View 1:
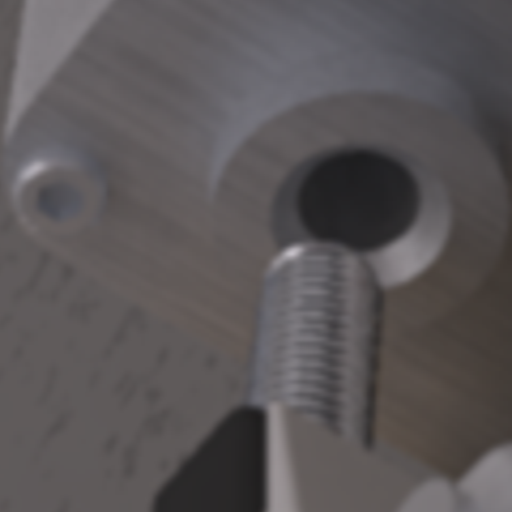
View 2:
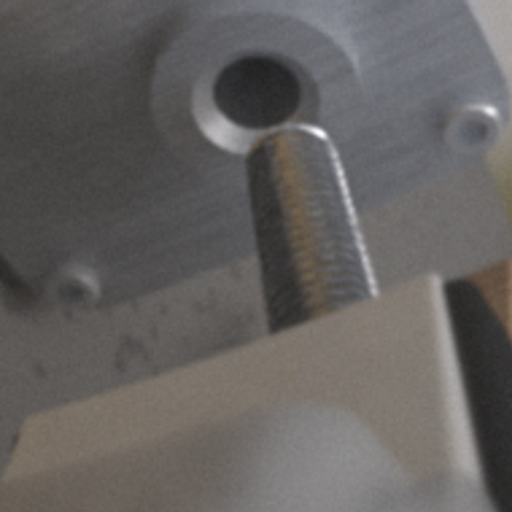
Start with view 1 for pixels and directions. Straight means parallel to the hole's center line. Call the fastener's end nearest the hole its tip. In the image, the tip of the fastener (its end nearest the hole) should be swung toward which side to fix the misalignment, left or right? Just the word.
left
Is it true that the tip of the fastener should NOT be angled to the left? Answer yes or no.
no
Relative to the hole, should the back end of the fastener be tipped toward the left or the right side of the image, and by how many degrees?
Toward the right side, 5 degrees
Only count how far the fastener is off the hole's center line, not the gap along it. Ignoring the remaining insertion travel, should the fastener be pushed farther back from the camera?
Yes.
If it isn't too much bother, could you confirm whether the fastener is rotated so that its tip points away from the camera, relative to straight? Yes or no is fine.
Yes
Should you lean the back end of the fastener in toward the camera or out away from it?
away
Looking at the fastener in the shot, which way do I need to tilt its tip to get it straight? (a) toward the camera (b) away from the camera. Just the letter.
a
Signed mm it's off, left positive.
3 mm
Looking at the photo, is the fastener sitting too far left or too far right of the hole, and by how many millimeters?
Too far left, 3 mm
